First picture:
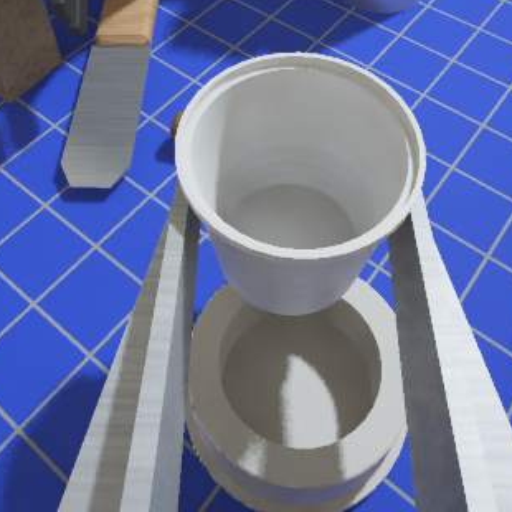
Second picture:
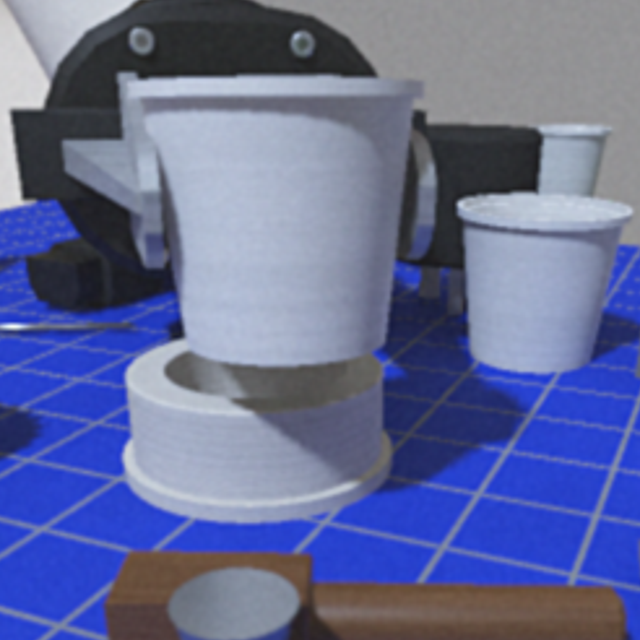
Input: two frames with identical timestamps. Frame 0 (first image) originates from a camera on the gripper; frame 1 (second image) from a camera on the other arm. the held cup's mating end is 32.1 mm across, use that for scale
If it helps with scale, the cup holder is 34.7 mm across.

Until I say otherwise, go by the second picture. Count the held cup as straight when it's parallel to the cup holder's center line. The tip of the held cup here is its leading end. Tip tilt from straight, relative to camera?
4° toward the camera.
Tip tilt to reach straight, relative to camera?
4° away from the camera.
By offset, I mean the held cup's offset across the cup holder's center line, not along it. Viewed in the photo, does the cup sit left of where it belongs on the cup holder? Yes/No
No
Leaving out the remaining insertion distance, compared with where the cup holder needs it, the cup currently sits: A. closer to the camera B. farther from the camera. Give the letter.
A
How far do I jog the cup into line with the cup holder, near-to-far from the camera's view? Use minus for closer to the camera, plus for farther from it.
+20.5 mm
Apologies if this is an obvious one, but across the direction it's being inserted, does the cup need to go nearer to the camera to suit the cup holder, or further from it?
further
